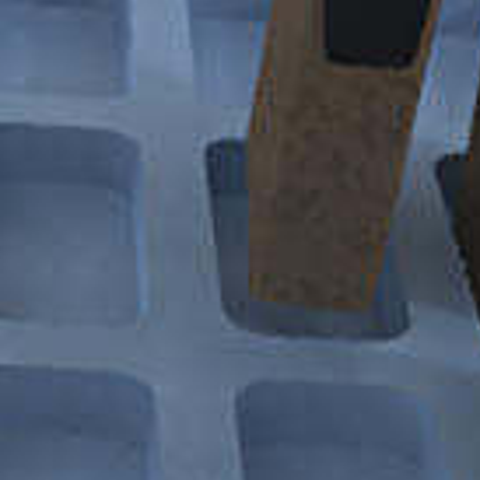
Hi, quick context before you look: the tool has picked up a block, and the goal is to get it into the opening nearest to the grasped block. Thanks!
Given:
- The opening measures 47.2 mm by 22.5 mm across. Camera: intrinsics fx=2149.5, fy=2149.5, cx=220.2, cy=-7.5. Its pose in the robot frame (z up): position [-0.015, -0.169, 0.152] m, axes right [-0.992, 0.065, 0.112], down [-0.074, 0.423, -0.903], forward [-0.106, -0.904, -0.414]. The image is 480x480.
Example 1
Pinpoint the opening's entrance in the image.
(301, 232)

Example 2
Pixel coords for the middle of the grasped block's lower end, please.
(305, 214)

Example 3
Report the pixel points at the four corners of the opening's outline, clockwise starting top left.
(201, 135), (365, 146), (417, 344), (225, 333)

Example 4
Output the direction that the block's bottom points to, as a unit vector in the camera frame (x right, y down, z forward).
[-0.15, 0.87, 0.46]

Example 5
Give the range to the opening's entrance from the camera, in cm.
27.1 cm

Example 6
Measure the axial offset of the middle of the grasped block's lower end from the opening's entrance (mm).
3.7 mm

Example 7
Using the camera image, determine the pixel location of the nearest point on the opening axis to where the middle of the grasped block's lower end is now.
(305, 206)

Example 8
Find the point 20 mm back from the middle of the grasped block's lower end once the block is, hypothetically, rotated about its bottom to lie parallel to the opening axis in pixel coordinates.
(327, 70)

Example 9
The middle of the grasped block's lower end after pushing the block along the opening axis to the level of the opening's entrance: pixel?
(301, 239)

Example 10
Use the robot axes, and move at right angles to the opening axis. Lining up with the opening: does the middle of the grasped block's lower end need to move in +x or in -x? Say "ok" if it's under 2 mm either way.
ok

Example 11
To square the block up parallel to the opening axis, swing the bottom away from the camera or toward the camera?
Toward

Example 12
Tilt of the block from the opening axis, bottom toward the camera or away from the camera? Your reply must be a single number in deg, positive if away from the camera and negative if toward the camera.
+3

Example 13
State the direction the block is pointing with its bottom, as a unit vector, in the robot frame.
[0.04, -0.06, -1.00]

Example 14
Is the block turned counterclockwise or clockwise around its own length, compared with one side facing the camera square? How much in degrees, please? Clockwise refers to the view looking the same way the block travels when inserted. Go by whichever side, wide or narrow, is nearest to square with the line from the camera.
Counterclockwise, 8 deg

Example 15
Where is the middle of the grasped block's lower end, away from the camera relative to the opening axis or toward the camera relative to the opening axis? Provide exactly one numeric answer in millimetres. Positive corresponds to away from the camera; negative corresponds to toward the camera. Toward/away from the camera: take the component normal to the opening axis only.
-1.9

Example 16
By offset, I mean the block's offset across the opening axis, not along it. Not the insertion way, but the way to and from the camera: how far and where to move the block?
1.9 mm farther from the camera

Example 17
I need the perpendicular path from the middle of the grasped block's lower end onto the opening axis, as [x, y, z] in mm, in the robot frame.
[-0.1, -1.9, 0.0]

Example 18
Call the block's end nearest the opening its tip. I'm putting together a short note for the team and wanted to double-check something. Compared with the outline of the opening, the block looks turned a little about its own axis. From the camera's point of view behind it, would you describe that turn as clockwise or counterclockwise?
Clockwise

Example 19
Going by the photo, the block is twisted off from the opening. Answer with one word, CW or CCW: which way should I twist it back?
CCW

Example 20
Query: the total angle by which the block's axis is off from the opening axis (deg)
4 deg
